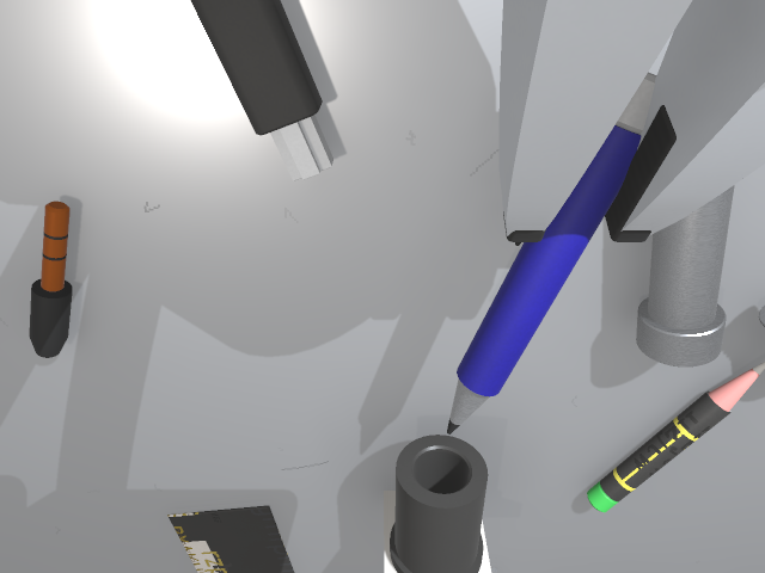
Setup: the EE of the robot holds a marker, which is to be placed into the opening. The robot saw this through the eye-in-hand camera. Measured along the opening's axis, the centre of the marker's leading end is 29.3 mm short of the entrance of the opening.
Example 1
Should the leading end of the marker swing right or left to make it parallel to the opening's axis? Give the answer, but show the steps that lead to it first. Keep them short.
Leading end at (448, 432)
50 mm back along its center line: (524, 297)
If it were straight, that would be at (460, 287)
The difference has a component of 65.8 px right
At about 4.1 px/mm, that's 65.8 / 4.1 = 16.0 mm
Its tail end leans asin(16.0 / 50) = 19° that way, so its leading end points left
Final answer: right
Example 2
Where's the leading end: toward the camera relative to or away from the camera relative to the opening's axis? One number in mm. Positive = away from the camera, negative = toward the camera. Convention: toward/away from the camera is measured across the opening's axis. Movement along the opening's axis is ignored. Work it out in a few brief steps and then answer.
Leading end at (448, 432), opening at (441, 468)
Gap along the axis ≈ 29.3 mm
Pushed straight in, it lands at (443, 498)
Its miss has a component of 28.8 px toward the camera
Scale that way ≈ 2.46 px/mm
Offset = 28.8 / 2.46 = 11.7 mm
Final answer: -11.7
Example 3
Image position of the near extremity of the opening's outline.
(439, 492)
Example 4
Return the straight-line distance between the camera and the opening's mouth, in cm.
19.8 cm
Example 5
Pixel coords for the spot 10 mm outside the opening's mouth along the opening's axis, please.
(443, 448)
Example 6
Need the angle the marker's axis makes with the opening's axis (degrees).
19°
